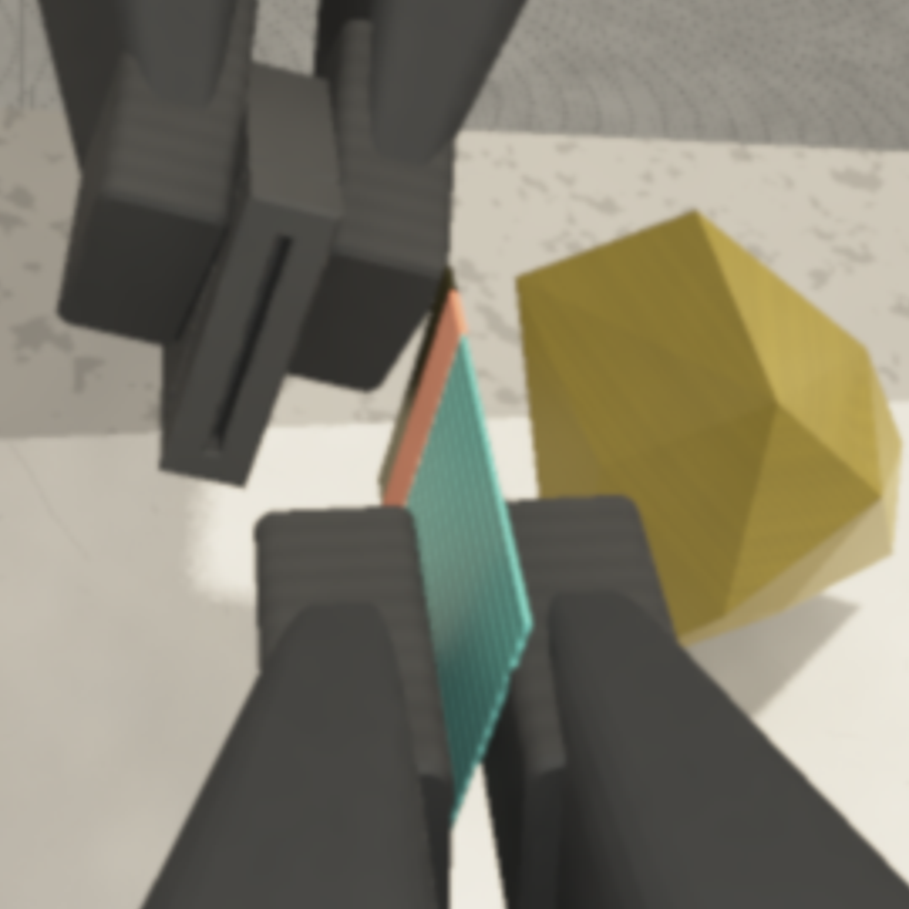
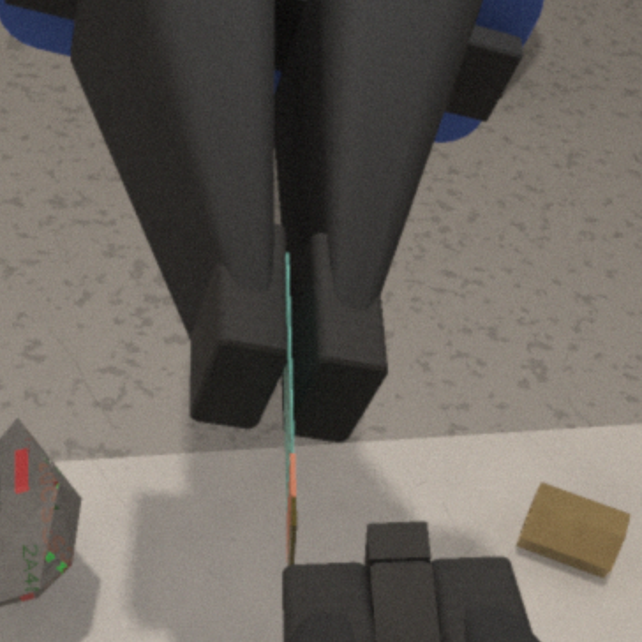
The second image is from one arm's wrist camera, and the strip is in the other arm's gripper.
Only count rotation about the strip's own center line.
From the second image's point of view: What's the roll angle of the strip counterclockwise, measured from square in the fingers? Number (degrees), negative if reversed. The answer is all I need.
15
